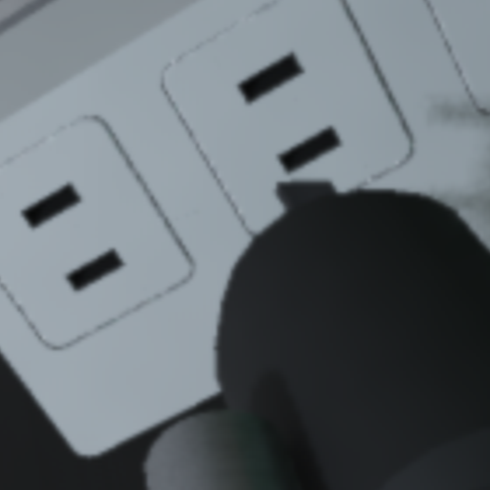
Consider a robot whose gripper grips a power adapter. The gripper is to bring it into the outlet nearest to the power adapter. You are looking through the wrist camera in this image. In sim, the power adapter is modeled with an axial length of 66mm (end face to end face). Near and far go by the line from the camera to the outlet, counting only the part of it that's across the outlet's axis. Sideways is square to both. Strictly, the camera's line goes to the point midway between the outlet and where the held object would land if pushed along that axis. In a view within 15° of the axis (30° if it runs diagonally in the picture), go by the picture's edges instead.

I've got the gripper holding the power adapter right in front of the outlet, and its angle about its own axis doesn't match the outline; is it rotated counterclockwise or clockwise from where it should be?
It's rotated 34° clockwise from where it should be.
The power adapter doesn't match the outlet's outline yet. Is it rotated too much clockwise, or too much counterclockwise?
It's rotated too much clockwise.
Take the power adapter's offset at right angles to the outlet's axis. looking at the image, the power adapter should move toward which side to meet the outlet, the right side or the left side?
the right side
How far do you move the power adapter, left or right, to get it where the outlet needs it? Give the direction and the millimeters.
6.7 mm right
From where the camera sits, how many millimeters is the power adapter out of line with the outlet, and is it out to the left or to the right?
6.7 mm, to the left
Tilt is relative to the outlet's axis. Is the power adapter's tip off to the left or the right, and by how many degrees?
The left, 2°
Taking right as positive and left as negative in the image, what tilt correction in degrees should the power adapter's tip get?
2°
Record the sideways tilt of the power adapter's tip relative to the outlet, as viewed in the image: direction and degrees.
Left, 2°
